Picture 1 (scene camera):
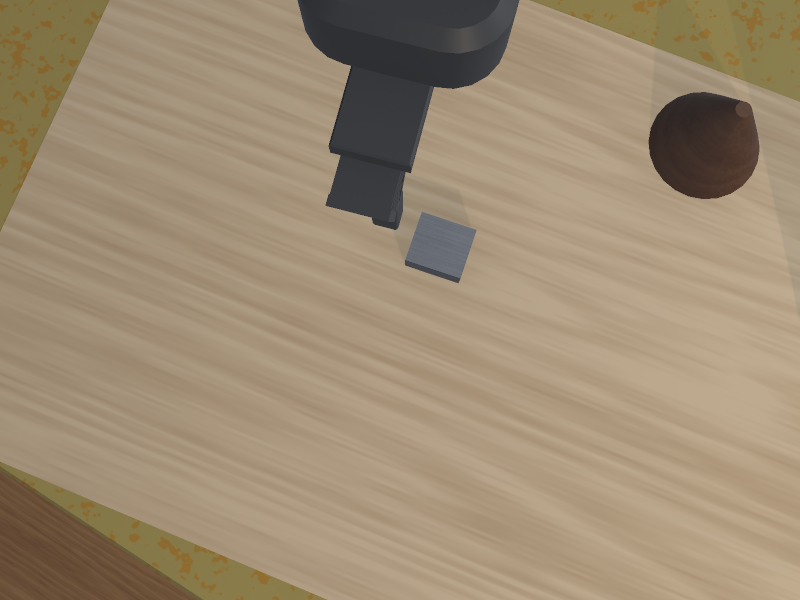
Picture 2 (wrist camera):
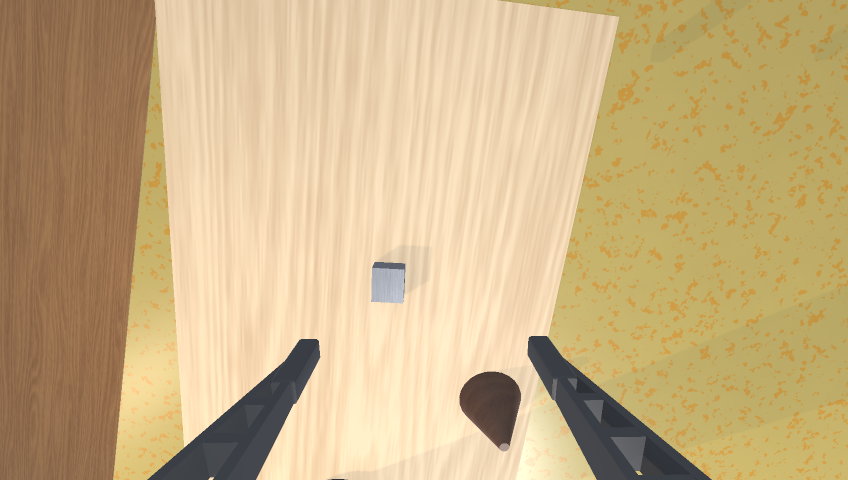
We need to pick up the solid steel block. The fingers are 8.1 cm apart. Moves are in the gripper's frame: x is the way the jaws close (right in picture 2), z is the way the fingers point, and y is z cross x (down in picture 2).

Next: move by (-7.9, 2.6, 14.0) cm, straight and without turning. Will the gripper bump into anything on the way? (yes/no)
yes
